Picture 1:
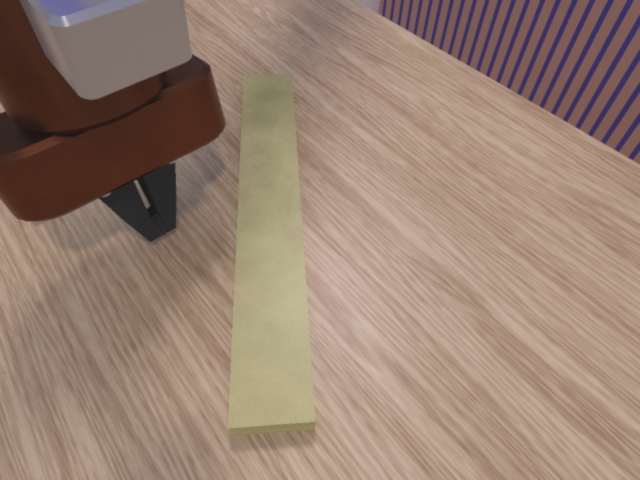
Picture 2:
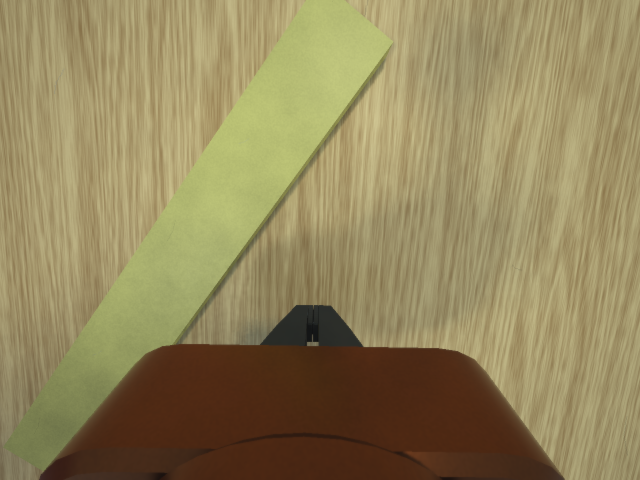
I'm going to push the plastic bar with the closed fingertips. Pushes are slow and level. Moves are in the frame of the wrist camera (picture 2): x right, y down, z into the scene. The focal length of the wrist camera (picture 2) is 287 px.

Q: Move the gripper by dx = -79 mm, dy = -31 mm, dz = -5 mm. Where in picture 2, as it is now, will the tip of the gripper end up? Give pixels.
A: (139, 246)

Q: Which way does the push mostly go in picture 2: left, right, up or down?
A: left

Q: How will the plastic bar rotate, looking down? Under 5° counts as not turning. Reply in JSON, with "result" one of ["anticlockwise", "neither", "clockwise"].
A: {"result": "neither"}
